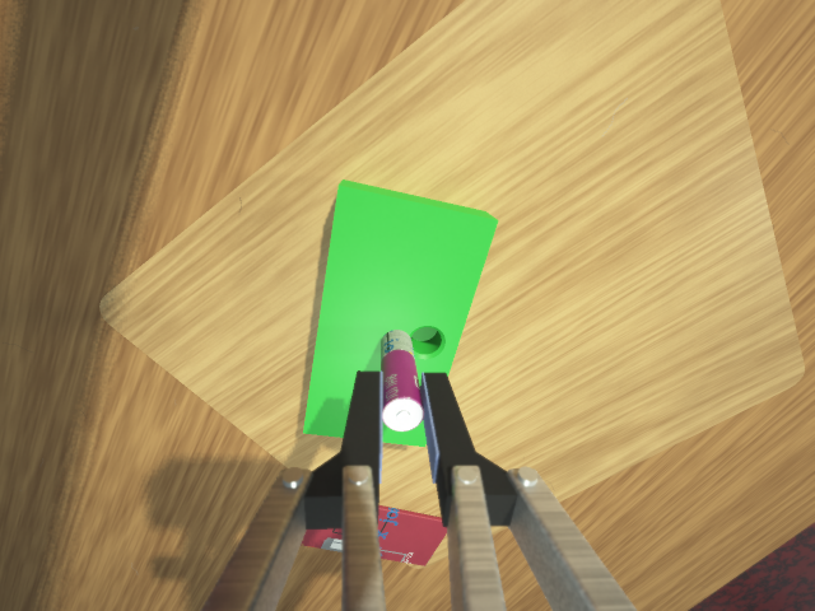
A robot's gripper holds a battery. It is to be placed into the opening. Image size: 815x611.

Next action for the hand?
Swing the battery's rear end 2° farther from the camera, pivoting on its tip. Shift the battery 13.8 mm right and 4.2 mm farther from the camera. Then guide it straight in.
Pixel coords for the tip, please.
(396, 343)
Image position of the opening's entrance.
(426, 342)
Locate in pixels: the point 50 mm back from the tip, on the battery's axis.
(403, 415)
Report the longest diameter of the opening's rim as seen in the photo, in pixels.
32 px
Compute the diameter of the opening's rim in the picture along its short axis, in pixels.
27 px
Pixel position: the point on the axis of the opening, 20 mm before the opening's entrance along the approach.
(432, 367)
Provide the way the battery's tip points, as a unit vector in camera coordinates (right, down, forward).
[-0.07, -0.38, 0.92]
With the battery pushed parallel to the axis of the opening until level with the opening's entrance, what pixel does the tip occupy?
(395, 339)
